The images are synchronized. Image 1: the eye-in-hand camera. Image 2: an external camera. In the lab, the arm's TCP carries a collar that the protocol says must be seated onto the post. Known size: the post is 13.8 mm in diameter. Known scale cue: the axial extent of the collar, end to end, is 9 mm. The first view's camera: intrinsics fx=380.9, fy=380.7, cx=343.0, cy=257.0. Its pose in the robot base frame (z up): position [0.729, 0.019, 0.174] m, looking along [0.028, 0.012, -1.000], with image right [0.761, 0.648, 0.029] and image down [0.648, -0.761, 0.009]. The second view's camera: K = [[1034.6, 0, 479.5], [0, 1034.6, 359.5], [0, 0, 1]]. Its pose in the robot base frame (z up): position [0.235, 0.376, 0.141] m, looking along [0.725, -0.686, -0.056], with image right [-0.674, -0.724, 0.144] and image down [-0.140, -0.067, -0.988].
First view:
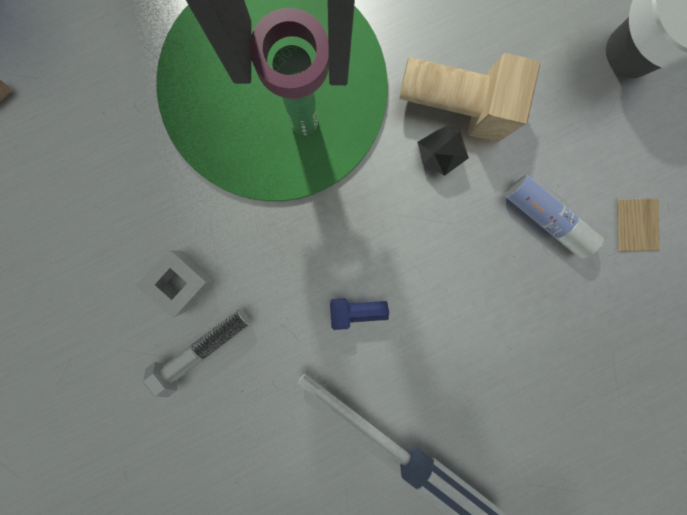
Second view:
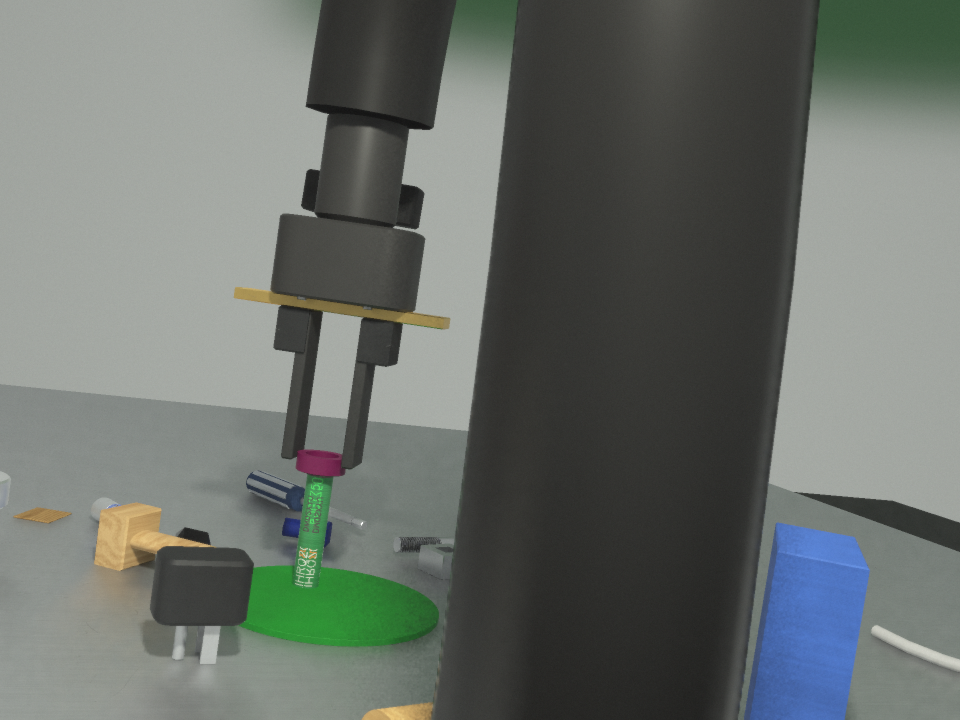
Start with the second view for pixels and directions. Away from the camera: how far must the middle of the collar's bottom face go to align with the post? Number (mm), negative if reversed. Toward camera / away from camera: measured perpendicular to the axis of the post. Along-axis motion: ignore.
-0.1

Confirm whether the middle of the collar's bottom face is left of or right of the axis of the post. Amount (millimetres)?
left, 0.4 mm

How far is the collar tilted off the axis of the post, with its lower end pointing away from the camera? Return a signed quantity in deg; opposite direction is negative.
0
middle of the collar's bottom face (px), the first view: (292,61)
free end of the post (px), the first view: (291,64)
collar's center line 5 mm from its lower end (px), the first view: (290,54)
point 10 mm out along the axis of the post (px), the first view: (288,49)
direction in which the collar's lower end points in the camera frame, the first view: [-0.03, -0.01, 1.00]
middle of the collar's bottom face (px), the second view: (320,471)
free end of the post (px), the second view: (320,475)
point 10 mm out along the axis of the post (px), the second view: (323,456)
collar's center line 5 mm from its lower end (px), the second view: (321,461)
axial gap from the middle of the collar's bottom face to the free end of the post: 2.0 mm
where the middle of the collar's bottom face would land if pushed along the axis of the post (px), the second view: (319,474)
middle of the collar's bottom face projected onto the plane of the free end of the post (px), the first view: (293,64)
